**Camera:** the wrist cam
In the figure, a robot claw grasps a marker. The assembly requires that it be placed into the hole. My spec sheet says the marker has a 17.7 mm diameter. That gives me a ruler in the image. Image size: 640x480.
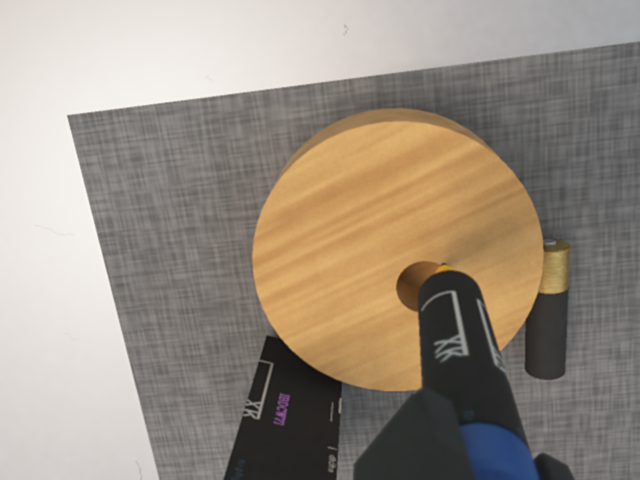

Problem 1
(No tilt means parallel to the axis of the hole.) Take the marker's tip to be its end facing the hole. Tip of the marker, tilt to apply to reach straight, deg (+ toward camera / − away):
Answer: 3°
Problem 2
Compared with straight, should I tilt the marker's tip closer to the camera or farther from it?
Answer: Closer to the camera.
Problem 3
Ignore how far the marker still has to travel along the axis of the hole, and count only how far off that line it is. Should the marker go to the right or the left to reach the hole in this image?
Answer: The left
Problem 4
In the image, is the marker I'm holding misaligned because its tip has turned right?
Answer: Yes
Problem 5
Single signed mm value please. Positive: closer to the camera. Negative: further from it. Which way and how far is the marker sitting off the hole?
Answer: 5.8
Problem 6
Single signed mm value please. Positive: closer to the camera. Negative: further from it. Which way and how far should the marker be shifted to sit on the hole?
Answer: -5.8
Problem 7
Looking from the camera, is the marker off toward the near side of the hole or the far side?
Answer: Near side
